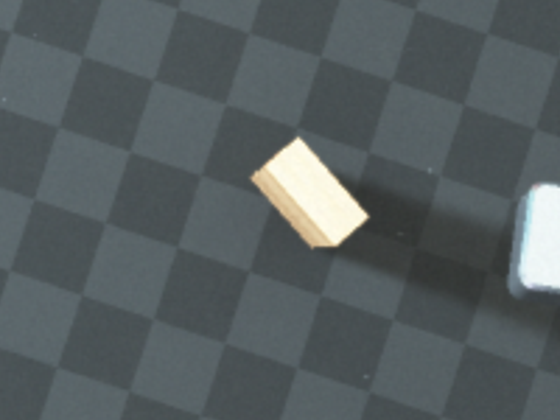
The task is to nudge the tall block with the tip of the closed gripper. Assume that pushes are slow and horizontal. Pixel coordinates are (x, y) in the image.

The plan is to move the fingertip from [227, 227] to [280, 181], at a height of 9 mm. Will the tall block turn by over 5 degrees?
Yes
